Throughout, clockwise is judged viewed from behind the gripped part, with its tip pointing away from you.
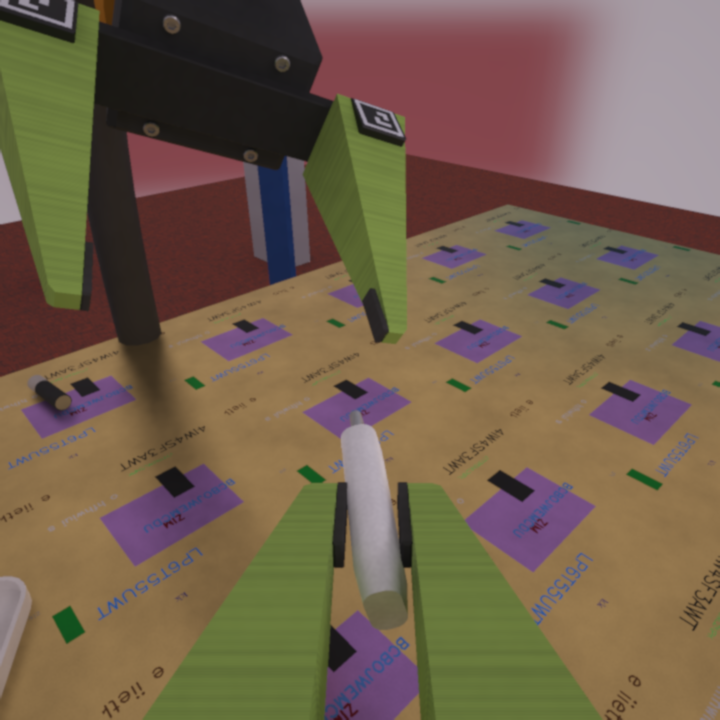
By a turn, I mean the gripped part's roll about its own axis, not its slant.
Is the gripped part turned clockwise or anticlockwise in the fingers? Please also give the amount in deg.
14° anticlockwise

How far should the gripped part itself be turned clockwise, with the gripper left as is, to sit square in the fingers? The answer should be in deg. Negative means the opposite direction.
14
